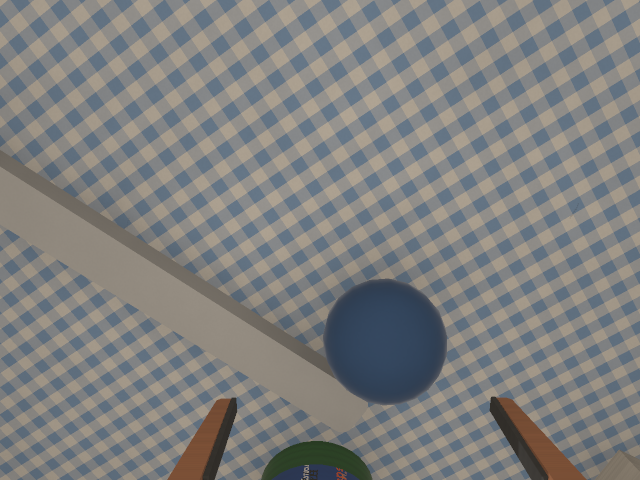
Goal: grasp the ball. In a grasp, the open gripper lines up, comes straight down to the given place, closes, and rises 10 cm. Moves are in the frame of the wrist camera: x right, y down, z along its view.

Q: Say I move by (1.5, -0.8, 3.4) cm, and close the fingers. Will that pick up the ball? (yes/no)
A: yes

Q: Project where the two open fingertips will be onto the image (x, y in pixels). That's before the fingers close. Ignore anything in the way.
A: (295, 346) and (492, 344)

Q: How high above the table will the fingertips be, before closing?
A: 2.8 cm
